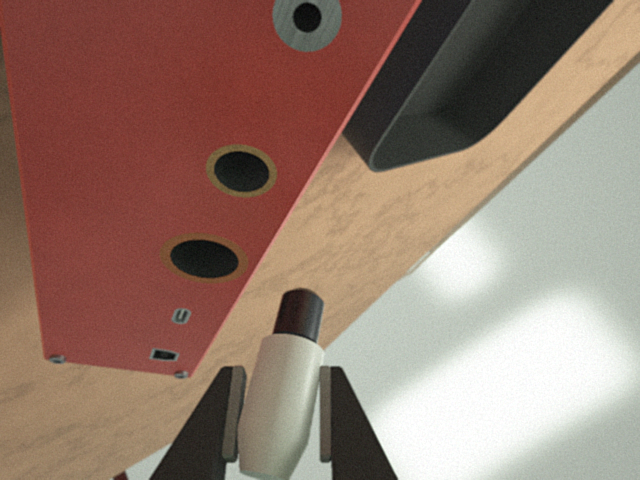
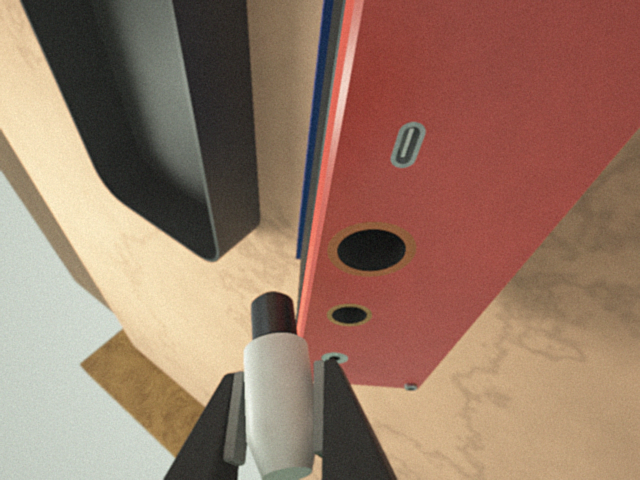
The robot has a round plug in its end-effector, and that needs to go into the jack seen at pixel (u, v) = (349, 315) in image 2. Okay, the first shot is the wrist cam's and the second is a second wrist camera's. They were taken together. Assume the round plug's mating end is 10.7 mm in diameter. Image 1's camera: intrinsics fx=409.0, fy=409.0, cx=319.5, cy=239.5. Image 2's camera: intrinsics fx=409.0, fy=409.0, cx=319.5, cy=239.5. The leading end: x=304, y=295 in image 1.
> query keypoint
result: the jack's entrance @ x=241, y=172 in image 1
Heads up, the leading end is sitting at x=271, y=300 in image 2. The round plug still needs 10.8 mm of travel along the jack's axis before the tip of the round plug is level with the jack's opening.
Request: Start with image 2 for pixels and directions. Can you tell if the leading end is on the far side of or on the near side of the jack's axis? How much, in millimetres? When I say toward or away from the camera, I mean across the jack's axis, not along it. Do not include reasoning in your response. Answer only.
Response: Near side, 25.2 mm

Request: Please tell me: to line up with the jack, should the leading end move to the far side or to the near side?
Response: Far side

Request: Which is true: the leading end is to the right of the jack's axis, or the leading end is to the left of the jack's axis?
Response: Left

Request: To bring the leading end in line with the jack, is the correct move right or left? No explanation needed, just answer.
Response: Right

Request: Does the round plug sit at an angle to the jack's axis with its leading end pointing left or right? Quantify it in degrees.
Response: Left, 11°

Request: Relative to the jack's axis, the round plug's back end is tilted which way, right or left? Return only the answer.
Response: Right

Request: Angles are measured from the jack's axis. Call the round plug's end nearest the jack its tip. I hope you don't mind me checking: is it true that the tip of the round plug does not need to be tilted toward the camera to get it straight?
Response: No

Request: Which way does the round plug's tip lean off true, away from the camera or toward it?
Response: Away
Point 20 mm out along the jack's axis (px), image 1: x=231, y=250
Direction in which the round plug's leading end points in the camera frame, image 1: [0.17, -0.77, 0.61]
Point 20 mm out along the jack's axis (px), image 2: x=350, y=377
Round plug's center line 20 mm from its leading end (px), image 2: x=278, y=374
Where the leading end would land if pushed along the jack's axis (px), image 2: x=276, y=265
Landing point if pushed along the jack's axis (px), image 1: x=304, y=260

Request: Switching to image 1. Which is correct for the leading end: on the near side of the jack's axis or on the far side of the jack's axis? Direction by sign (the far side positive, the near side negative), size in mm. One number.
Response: 29.7

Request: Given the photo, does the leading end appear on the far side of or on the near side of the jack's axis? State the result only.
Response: Far side
